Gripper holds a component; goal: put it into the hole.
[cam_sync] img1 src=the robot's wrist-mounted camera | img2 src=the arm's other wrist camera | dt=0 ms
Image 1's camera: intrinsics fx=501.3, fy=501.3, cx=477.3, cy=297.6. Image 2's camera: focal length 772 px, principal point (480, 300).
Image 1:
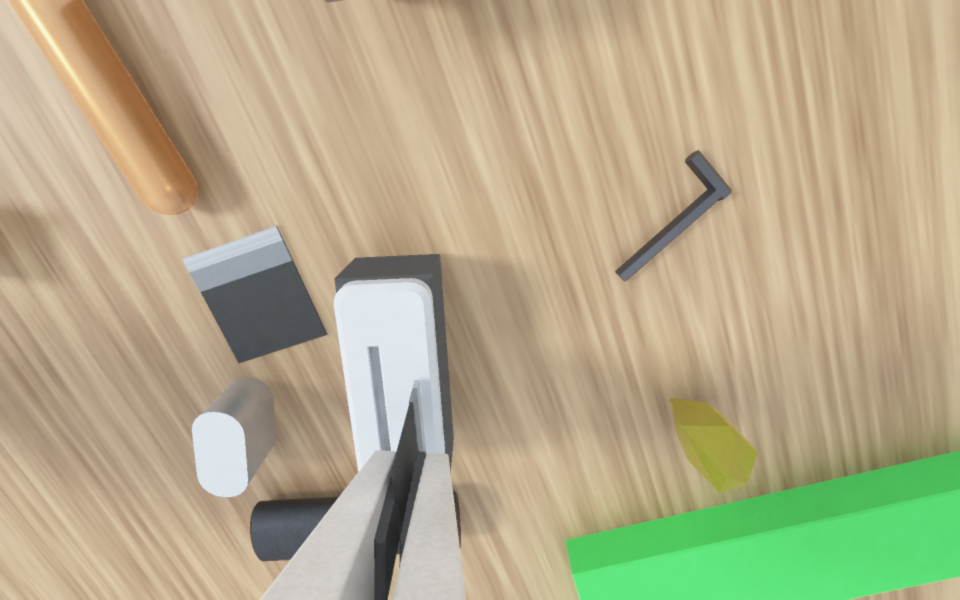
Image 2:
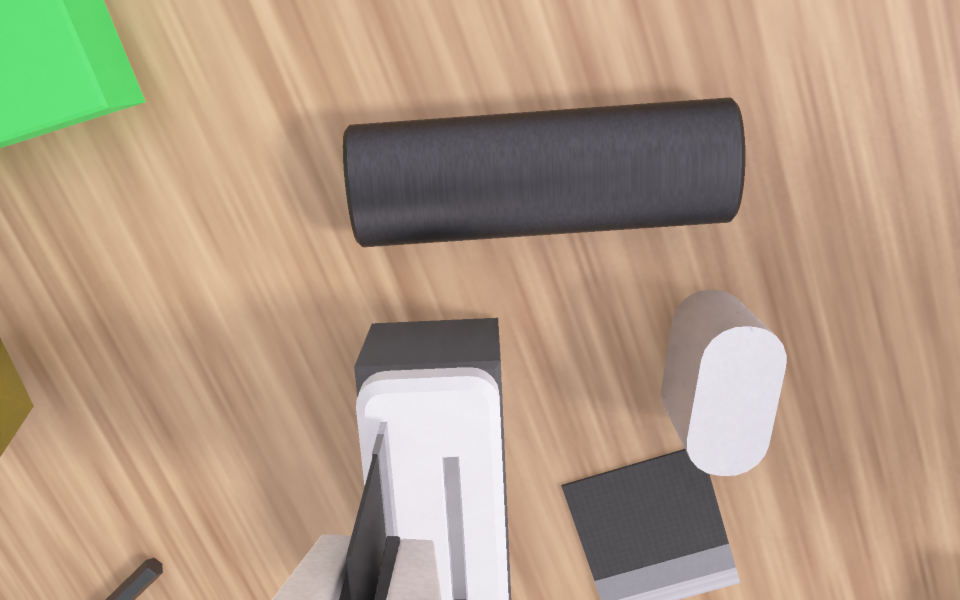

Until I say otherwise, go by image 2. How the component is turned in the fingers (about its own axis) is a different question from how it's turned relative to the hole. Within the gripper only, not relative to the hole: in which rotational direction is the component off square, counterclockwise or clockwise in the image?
Counterclockwise
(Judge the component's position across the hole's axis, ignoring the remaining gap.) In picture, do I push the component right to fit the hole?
Yes
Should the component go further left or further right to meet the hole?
right
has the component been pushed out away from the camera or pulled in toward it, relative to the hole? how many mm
pulled in toward the camera, 6 mm
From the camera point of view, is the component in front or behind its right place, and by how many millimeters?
In front, 6 mm
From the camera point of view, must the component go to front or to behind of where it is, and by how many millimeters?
To behind, 6 mm
